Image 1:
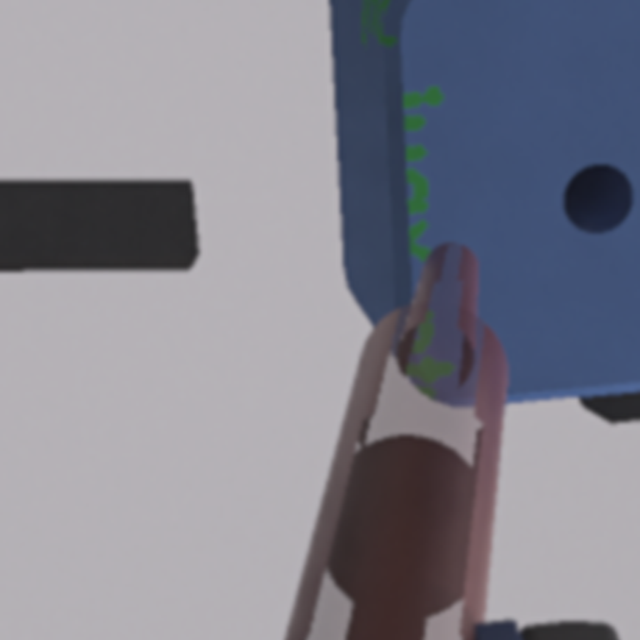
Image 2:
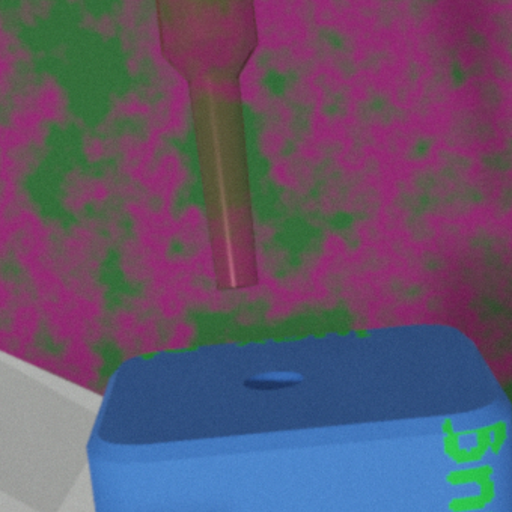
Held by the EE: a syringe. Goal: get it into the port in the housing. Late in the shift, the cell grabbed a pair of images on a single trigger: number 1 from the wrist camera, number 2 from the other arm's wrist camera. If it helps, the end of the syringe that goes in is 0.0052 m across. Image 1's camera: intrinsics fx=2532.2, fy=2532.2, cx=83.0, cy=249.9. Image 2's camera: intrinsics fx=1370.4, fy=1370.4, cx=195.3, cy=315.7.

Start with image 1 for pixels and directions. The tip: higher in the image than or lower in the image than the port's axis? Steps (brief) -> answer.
Tip at (451, 268), port at (598, 198)
Gap along the axis ≈ 6.2 mm
Pushed straight in, it lands at (434, 248)
Its miss has a component of 46.6 px toward the bottom of the picture
Scale that way ≈ 12.49 px/mm
Offset = 46.6 / 12.49 = 3.7 mm
=> lower
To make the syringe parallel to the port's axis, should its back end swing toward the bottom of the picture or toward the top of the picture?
up
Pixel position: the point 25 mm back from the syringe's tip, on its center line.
(432, 375)
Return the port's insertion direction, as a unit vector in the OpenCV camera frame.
[-0.08, -0.25, 0.97]
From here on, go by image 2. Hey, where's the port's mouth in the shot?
(273, 380)
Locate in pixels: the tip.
(237, 287)
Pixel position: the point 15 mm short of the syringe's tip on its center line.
(220, 139)
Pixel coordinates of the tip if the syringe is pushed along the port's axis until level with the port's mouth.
(244, 346)
